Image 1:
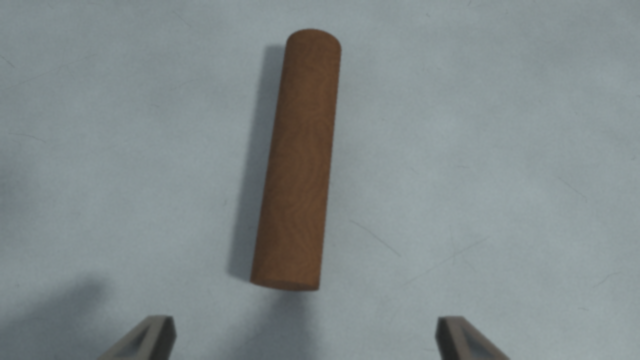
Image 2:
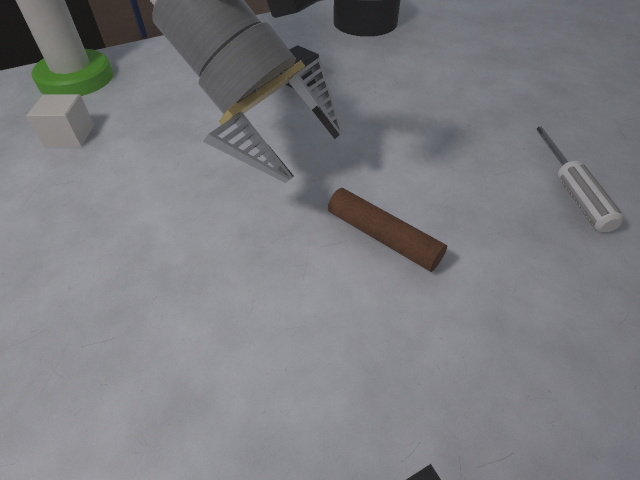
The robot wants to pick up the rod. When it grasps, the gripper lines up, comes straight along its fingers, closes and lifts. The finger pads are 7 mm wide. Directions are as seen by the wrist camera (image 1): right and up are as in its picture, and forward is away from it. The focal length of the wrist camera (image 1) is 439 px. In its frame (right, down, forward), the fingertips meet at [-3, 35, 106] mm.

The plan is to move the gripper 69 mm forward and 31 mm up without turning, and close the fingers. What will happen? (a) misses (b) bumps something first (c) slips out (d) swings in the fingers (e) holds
e

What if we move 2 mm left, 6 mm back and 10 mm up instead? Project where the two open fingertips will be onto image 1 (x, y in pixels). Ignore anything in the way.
[160, 290] and [435, 291]

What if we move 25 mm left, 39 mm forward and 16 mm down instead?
[139, 335] and [330, 335]

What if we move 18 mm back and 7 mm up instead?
[144, 318] and [457, 319]

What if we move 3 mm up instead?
[173, 314] and [434, 315]
